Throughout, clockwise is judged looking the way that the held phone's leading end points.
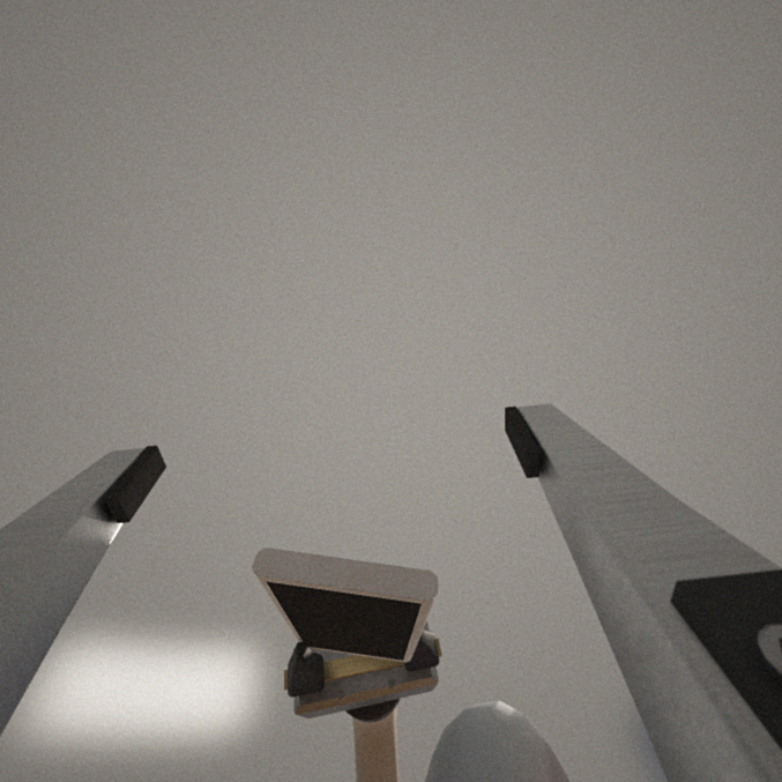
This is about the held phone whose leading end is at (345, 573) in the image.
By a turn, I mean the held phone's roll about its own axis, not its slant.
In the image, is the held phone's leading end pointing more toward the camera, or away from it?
toward

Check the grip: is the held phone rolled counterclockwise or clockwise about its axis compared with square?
counterclockwise
